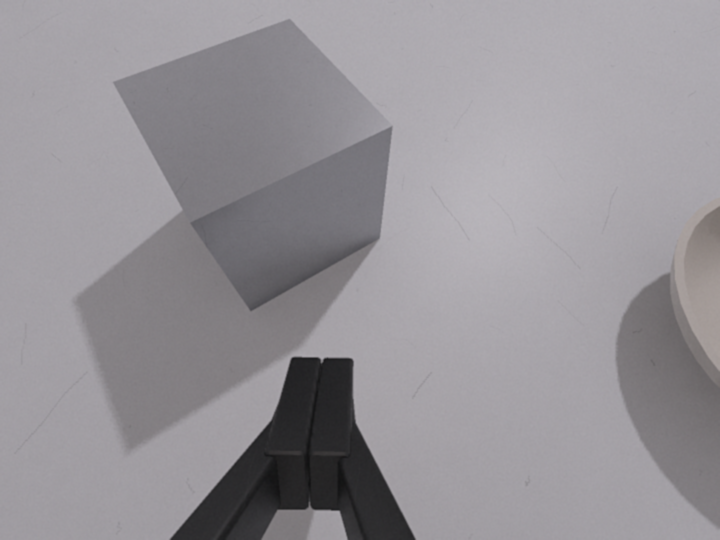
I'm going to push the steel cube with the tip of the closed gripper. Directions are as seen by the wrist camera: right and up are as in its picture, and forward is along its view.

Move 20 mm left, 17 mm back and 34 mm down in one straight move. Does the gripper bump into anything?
No.
